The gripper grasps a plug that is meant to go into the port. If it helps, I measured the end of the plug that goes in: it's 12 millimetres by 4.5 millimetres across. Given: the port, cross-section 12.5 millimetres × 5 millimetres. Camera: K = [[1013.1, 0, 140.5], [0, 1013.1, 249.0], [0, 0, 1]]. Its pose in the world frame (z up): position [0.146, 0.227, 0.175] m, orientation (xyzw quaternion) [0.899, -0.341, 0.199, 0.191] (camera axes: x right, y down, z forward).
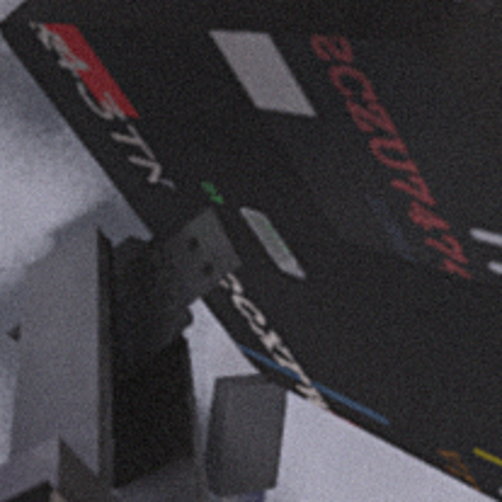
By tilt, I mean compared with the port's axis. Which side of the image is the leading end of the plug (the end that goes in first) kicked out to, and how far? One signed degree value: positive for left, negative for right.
-6°
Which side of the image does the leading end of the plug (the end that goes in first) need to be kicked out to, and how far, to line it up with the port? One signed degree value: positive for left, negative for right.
6°
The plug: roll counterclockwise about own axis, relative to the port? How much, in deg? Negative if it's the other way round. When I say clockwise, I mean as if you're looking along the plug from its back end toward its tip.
+1
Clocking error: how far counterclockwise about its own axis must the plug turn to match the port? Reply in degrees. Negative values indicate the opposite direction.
-1
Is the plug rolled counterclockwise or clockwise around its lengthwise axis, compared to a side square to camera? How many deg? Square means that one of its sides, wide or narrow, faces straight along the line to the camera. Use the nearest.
Clockwise, 29°
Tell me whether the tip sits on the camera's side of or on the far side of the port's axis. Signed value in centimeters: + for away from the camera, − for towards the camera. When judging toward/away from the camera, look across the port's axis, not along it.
+1.2
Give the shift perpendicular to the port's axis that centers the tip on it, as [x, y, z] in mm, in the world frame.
[0.0, 0.8, 14.0]
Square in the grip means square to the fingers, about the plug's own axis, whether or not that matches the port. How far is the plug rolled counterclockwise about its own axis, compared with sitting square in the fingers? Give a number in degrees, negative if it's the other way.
+1
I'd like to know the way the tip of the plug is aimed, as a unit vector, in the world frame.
[0.99, -0.13, 0.01]
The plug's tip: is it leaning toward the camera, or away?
away
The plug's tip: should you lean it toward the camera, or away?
toward
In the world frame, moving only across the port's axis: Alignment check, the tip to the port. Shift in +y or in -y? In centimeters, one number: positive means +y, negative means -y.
+0.1
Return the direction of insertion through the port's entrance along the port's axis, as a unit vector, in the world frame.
[1.00, 0.00, 0.00]
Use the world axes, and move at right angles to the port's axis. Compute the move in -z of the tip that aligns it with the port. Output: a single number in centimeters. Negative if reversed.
-1.4
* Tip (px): (219, 232)
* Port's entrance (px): (272, 242)
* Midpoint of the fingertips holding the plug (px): (110, 302)
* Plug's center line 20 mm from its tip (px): (126, 308)
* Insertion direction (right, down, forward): [0.69, -0.69, 0.23]
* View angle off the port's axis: 71°
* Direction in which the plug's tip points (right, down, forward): [0.75, -0.60, 0.28]
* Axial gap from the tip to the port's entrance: 0.1 cm
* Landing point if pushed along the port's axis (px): (223, 228)
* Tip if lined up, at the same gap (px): (269, 246)
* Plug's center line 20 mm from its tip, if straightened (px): (134, 319)
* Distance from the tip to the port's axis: 1.4 cm
